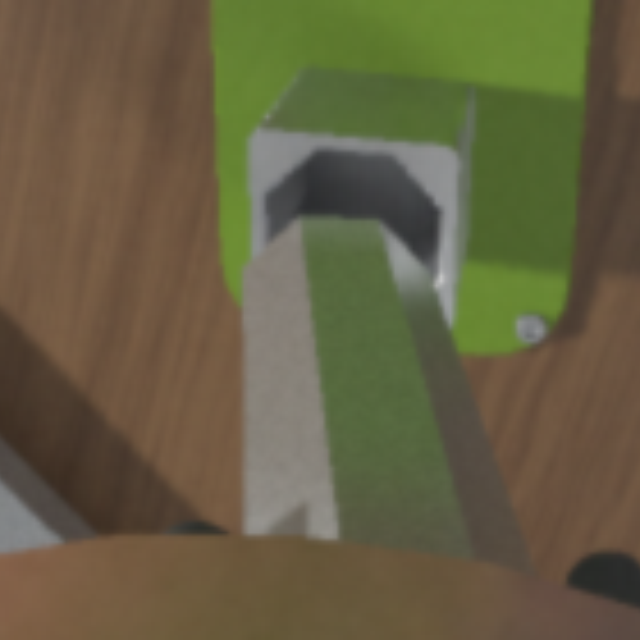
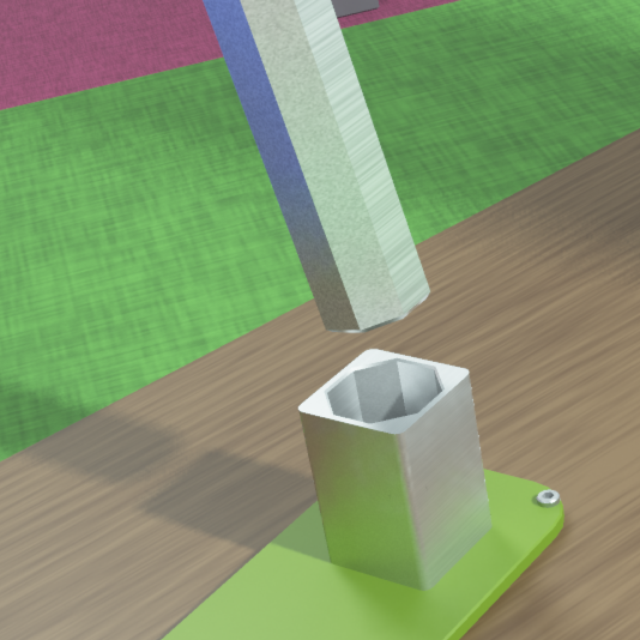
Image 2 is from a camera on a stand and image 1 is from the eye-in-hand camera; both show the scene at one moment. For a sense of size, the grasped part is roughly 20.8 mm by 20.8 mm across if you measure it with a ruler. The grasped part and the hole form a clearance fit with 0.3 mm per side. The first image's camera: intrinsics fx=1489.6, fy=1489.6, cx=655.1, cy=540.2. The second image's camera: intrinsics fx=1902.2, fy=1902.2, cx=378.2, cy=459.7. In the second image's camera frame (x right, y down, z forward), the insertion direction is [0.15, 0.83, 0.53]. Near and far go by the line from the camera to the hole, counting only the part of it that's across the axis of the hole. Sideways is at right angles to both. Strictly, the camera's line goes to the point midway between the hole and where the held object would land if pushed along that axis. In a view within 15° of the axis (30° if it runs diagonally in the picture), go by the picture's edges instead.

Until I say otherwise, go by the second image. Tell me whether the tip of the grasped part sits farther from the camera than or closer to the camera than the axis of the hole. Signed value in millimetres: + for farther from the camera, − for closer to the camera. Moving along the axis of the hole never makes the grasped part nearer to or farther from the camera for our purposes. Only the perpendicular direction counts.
2.0
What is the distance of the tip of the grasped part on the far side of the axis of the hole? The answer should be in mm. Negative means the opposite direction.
2.0
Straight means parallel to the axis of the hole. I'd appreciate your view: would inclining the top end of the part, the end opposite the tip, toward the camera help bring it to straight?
Yes
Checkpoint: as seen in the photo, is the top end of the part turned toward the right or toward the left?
left
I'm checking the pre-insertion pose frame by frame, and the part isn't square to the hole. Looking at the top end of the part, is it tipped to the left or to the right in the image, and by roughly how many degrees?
To the left, about 9°
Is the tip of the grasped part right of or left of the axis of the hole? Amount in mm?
Right, 1.5 mm
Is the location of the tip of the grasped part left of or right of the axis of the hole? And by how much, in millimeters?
Right, 1.5 mm
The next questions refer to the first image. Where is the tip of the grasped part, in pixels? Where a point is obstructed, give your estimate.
(337, 304)
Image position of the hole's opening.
(353, 238)
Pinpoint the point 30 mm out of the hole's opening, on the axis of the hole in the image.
(319, 325)
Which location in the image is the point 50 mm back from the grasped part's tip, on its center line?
(370, 495)
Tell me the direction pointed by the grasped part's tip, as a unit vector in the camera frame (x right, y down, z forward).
[-0.24, -0.47, 0.85]
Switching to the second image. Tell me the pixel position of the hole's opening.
(383, 390)
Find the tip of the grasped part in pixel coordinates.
(377, 308)
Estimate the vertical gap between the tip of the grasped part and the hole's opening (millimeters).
16.7 mm
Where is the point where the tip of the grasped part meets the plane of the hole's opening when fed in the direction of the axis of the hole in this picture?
(390, 383)
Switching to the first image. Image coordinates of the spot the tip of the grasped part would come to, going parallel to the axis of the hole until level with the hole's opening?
(355, 257)
